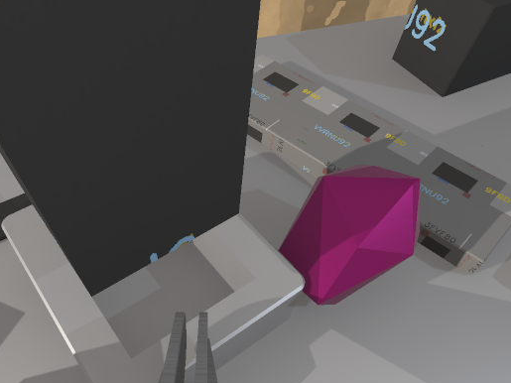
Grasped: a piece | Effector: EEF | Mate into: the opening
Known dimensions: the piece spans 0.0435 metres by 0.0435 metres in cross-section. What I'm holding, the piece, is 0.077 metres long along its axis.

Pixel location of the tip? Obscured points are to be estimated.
(127, 201)
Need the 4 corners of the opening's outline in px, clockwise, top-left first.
(62, 251), (177, 192), (256, 278), (131, 358)
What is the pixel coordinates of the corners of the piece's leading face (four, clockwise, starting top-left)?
(25, 188), (153, 131), (234, 214), (93, 294)
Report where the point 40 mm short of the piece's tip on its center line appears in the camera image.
(83, 43)
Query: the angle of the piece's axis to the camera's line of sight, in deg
45°
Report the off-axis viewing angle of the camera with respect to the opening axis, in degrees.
34°
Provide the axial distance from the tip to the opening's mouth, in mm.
26 mm
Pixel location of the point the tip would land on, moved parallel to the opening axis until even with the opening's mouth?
(143, 255)
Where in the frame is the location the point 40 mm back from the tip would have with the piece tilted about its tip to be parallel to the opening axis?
(83, 43)
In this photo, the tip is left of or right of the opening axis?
left
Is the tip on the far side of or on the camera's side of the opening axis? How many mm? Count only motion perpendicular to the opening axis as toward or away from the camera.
far side, 5 mm
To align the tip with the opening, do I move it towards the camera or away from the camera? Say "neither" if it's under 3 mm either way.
towards
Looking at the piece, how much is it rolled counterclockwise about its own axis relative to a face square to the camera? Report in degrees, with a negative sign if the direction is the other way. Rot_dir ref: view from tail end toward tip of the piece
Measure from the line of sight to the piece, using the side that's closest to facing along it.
+18
